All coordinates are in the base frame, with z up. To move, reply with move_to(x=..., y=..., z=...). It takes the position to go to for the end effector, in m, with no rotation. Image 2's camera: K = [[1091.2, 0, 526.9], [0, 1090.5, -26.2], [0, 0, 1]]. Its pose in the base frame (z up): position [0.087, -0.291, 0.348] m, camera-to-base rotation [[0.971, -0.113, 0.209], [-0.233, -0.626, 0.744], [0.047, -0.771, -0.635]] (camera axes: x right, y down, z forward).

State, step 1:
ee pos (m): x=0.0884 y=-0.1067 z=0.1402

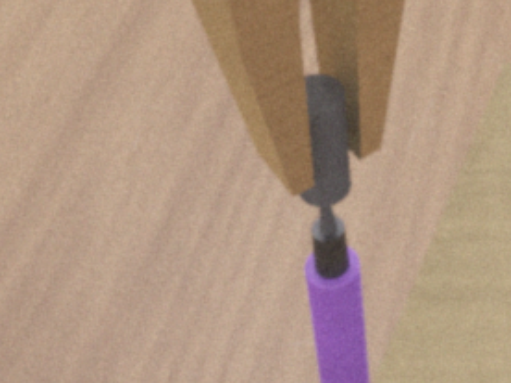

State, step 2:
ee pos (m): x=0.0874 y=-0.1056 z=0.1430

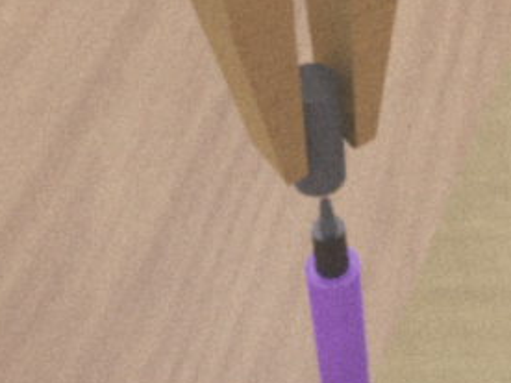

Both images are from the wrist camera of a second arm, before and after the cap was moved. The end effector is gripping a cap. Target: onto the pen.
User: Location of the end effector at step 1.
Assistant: x=0.0884 y=-0.1067 z=0.1402

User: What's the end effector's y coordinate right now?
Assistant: -0.1056 m
